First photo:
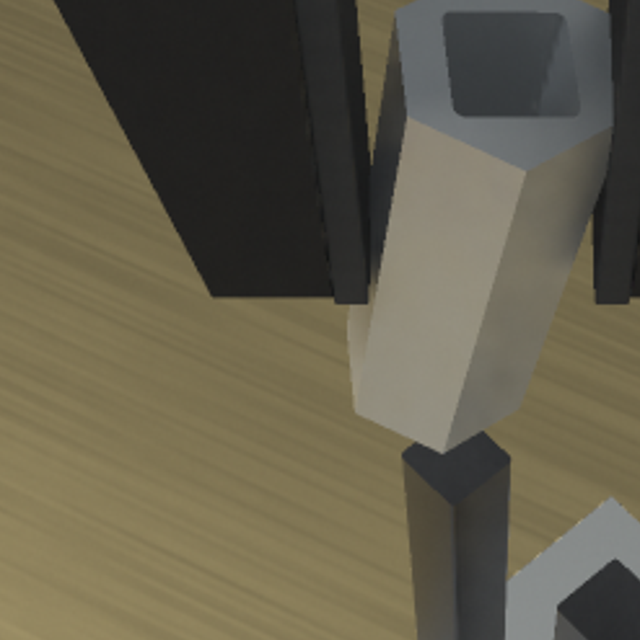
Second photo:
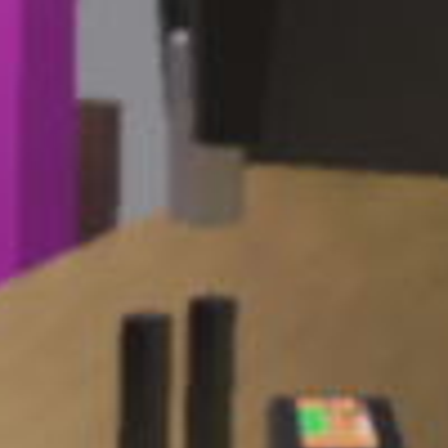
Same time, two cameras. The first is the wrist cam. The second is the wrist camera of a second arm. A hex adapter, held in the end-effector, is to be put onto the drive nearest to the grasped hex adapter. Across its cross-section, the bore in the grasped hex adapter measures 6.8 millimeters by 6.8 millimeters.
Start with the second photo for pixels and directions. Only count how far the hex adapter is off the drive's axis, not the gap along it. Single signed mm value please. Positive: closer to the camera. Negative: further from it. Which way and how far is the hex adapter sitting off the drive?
-1.2
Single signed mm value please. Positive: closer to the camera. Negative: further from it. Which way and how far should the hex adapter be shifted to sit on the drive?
1.2
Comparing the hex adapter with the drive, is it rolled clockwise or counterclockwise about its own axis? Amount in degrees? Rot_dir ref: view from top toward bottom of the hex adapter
Clockwise, 35°
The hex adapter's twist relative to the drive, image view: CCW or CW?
CW
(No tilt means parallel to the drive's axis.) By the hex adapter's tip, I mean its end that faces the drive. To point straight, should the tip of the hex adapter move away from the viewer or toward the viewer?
toward
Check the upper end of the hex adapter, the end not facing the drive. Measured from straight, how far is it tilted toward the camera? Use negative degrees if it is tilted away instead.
9°
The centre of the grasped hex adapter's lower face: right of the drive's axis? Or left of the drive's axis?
Left
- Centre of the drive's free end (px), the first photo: [456, 457]
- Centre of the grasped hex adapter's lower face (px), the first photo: [432, 370]
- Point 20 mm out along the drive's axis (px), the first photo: [452, 306]
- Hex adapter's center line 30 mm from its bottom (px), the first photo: [504, 89]
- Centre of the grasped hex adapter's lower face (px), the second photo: [207, 218]
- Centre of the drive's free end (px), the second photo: [212, 298]
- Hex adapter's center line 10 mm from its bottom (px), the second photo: [207, 163]
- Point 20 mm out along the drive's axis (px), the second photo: [216, 185]
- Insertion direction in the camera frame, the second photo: [-0.07, 0.99, 0.16]
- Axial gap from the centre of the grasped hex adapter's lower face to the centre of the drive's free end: 13.9 mm
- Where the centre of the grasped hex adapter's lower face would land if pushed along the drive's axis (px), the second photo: [204, 297]
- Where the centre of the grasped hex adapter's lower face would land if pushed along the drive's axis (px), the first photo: [437, 469]
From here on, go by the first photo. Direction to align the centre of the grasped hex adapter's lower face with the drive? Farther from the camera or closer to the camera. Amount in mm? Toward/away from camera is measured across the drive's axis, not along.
Farther, 1.0 mm
